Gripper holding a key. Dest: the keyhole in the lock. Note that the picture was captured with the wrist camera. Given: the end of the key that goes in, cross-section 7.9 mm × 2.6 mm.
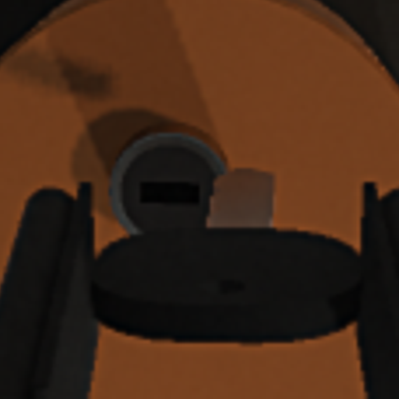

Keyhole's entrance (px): (169, 193)
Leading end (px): (244, 178)
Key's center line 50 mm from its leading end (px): (223, 304)
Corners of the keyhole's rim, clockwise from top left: (140, 181), (199, 182), (199, 204), (140, 203)
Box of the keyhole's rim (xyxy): [140, 181, 199, 204]
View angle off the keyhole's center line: 14°
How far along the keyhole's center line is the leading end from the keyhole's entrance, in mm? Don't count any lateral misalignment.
Hard to tell when looking along the axis: about 4 to 25 mm. A side view would help.
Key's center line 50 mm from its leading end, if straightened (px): (251, 302)
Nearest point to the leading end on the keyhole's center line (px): (164, 225)
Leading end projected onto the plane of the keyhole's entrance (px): (243, 150)
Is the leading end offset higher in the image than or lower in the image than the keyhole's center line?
Higher
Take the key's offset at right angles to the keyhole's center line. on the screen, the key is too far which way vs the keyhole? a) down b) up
b
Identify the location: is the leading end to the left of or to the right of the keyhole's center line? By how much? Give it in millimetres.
Right, 10.2 mm
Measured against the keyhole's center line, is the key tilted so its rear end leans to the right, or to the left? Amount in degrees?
Left, 3°
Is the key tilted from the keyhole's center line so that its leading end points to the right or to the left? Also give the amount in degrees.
Right, 3°
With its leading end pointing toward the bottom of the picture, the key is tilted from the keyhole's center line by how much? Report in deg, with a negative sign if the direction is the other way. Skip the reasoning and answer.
0
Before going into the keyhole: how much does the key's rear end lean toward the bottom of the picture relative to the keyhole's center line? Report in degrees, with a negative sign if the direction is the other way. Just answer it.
0
